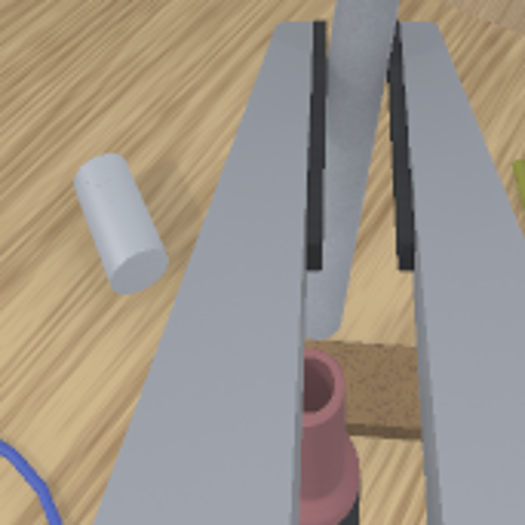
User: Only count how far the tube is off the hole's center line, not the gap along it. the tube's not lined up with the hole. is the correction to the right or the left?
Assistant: to the left
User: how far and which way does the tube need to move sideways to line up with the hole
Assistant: 2.2 mm left
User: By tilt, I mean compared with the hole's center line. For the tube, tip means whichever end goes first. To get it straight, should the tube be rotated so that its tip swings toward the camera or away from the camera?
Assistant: Away from the camera
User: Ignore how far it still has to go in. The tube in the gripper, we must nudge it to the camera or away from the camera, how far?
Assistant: To the camera, 4.4 mm.
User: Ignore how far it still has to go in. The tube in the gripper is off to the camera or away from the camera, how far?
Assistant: Away from the camera, 4.4 mm.
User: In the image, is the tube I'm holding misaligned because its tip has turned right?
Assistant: No
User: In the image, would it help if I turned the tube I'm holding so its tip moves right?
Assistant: Yes
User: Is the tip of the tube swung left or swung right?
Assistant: It's swung left.
